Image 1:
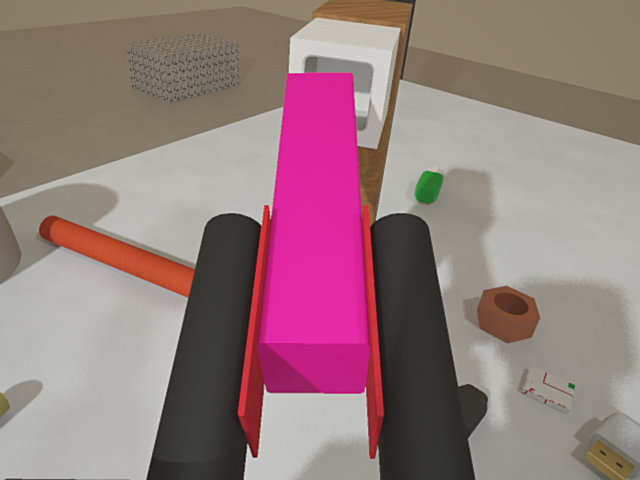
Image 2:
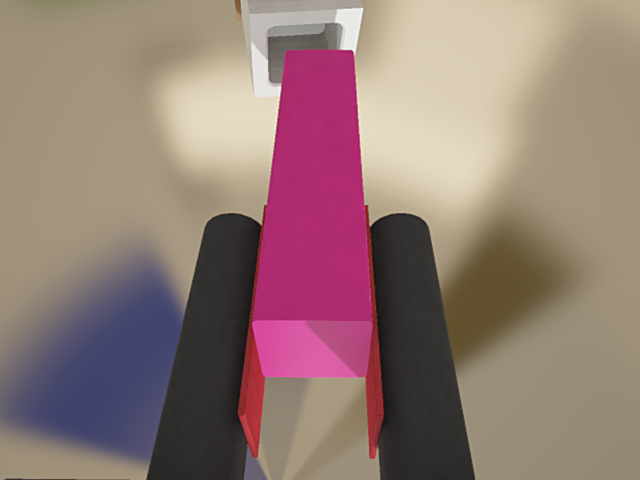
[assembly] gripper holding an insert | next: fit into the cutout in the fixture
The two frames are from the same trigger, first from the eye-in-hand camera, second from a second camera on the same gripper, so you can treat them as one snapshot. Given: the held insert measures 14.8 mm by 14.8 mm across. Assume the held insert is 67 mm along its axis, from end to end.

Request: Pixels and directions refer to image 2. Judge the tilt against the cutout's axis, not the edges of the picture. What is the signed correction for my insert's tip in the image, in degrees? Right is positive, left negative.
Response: -8°

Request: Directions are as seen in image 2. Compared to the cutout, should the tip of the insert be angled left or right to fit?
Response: Left.

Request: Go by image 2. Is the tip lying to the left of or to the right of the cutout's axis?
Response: Right

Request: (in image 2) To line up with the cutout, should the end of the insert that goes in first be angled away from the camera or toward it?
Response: toward

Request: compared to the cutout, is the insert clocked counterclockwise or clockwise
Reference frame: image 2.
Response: counterclockwise

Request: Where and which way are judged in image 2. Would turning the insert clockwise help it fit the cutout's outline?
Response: Yes.

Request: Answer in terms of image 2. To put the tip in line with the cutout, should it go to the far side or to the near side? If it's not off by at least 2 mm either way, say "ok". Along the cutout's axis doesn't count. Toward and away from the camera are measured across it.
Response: ok

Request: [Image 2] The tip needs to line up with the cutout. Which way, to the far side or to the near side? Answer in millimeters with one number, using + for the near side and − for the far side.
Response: 1
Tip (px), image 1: (320, 102)
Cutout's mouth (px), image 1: (335, 95)
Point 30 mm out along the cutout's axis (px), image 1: (308, 140)
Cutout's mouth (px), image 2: (304, 56)
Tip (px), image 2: (320, 81)
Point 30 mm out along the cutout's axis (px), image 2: (328, 163)
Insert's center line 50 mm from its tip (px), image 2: (315, 251)
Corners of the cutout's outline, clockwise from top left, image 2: (267, 28), (344, 23), (336, 80), (268, 85)
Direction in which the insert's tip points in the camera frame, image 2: [0.01, -0.74, 0.67]
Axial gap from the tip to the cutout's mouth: 8 mm
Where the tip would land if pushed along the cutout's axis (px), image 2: (314, 56)
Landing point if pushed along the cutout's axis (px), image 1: (326, 92)
